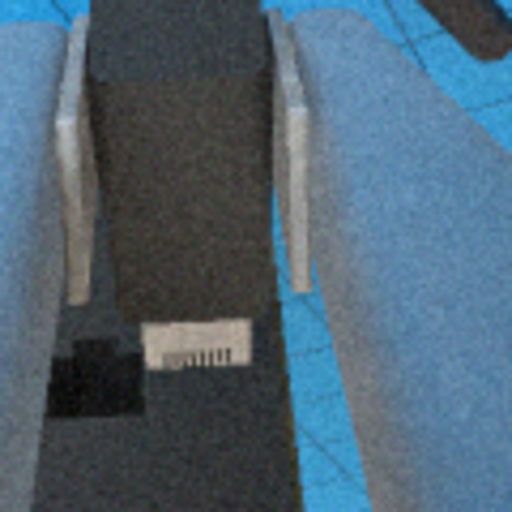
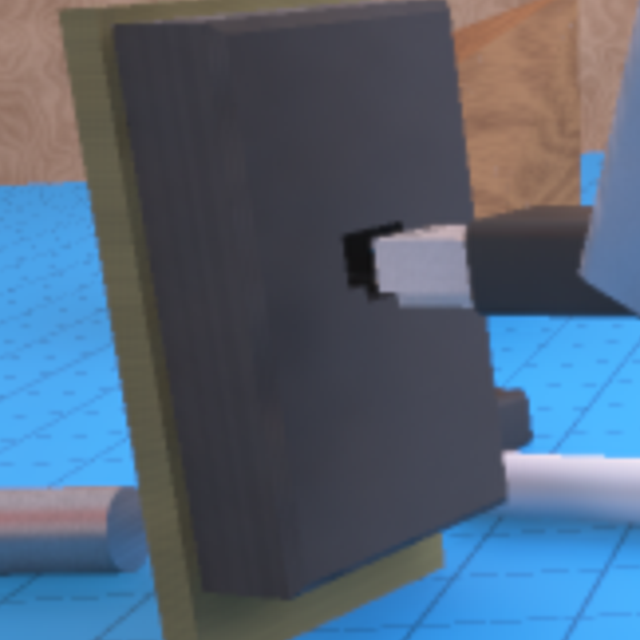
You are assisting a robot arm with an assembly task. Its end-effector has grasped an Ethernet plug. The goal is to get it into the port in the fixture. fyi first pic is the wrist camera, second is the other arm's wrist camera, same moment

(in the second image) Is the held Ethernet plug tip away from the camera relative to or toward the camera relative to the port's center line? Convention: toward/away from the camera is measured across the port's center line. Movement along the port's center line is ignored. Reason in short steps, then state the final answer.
The second image: tip at (404, 258), port at (375, 255)
The first image: tip at (196, 337), port at (94, 386)
Let g be the gap along the axis, d the offset away from the second image's camera, and s the offset downward in the second image
s ≈ 0.4 mm
In the second image it looks 3.4 mm out along the axis: 0.77 g + 0.63 d = 3.4
In the first image it looks 12.5 mm across the axis (right is positive): -0.94 d + 0.35 s = 12.5
Solving: g = 15.2 mm, d = -13.1 mm
=> Toward
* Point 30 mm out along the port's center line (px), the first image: (73, 261)
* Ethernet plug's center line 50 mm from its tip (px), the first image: (179, 70)
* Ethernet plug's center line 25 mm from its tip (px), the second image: (573, 260)
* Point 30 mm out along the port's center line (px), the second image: (564, 257)
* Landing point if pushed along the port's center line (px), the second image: (308, 257)
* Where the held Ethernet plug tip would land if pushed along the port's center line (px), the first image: (199, 396)
